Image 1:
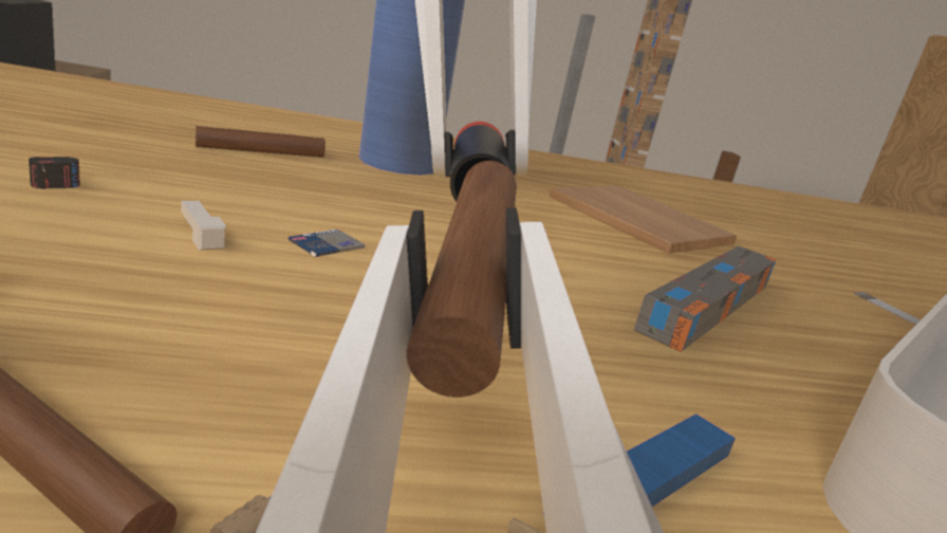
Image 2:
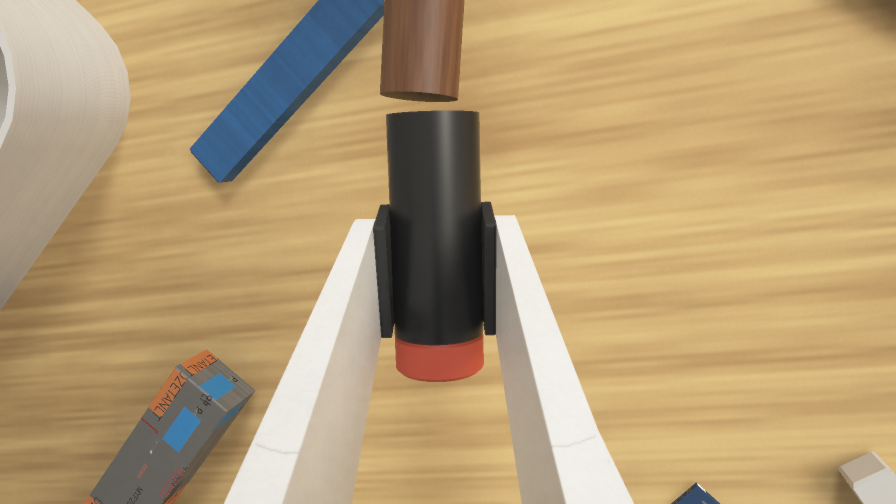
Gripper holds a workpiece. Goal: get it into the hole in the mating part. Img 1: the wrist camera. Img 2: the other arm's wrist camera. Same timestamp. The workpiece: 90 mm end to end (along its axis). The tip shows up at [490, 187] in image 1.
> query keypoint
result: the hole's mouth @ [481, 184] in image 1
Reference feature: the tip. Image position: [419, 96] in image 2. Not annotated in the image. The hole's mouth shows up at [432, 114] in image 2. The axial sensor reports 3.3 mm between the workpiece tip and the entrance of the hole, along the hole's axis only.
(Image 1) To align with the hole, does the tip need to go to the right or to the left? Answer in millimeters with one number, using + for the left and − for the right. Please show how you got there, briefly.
Tip at [490, 187], hole at [481, 184]
Gap along the axis ≈ 3.3 mm
Pushed straight in, it lands at [489, 183]
Its miss has a component of 8.8 px to the right
Scale that way ≈ 3.45 px/mm
Offset = 8.8 / 3.45 = 2.6 mm
Answer: 2.6
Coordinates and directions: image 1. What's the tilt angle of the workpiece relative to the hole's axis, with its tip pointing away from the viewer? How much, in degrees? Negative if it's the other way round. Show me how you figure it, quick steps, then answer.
Tip at [490, 187]
50 mm back along its center line: [475, 257]
If it were straight, that would be at [495, 250]
The difference has a component of 5.4 px away from the viewer
At about 4.32 px/mm, that's 5.4 / 4.32 = 1.2 mm
Its rear end leans asin(1.2 / 50) = 1° that way, so its tip points toward the viewer
Answer: -1
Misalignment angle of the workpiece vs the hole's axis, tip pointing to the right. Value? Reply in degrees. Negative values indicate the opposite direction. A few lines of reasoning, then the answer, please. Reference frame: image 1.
Tip at [490, 187]
50 mm back along its center line: [475, 257]
If it were straight, that would be at [495, 250]
The difference has a component of 21.2 px to the left
At about 4.65 px/mm, that's 21.2 / 4.65 = 4.6 mm
Its rear end leans asin(4.6 / 50) = 5° that way, so its tip points to the right
Answer: 5
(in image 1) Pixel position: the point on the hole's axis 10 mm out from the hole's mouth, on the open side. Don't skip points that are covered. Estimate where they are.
[481, 194]
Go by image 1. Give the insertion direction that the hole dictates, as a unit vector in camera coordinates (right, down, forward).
[0.00, -0.39, 0.92]
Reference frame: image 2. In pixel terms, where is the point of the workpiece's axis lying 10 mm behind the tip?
[422, 43]
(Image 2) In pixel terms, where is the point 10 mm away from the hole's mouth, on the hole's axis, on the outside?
[431, 60]
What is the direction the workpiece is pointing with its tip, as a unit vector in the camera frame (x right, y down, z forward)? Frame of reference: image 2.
[-0.06, 0.99, 0.13]
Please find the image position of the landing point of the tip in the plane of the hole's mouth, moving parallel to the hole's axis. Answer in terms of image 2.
[419, 114]
